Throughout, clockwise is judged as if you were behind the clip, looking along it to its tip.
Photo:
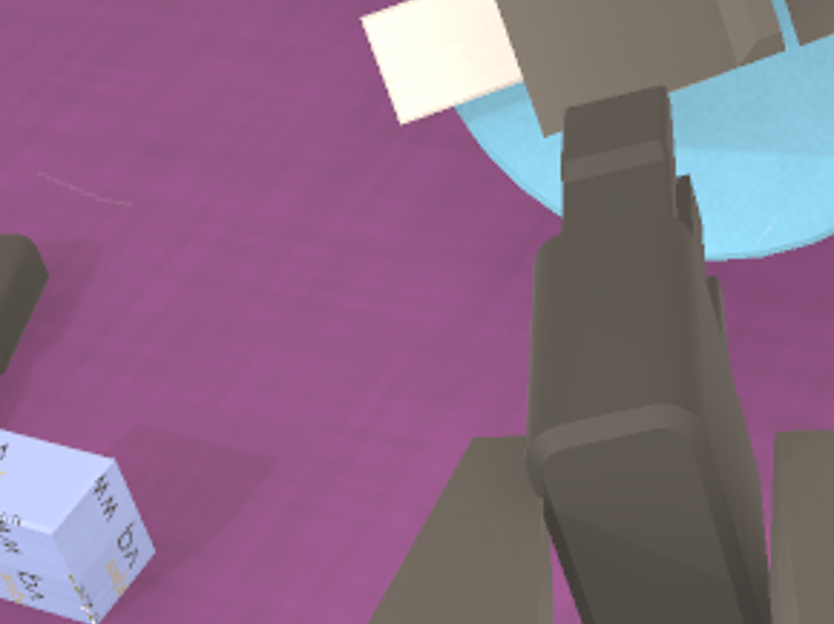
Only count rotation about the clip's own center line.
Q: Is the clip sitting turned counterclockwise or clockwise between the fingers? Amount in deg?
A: 14 deg counterclockwise
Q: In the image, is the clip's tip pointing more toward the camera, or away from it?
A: away
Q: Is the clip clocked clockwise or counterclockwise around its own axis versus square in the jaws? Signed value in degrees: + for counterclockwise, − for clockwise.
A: 14
